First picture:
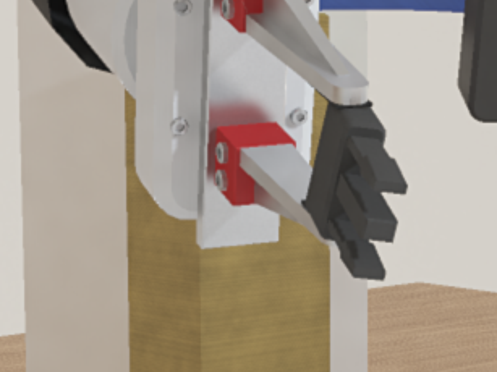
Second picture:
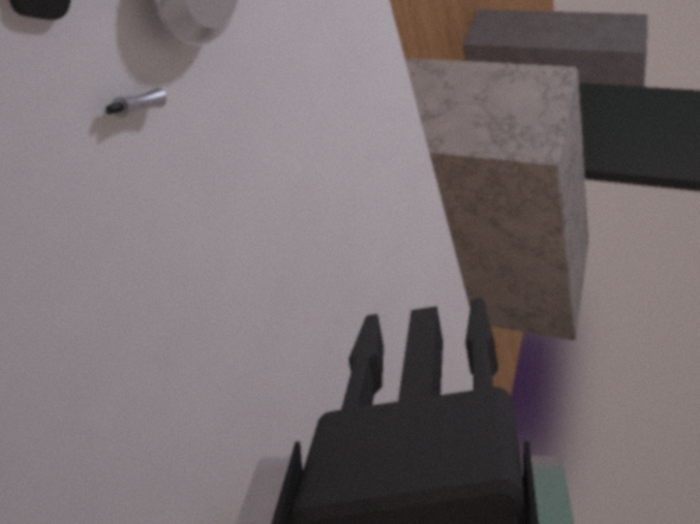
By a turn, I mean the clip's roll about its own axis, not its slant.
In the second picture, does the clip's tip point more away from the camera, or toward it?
Away
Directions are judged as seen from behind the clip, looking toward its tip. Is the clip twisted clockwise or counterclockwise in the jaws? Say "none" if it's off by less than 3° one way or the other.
Counterclockwise
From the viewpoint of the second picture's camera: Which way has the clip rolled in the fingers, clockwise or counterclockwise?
Counterclockwise
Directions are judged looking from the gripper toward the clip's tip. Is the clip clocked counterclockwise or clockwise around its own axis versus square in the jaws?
Counterclockwise
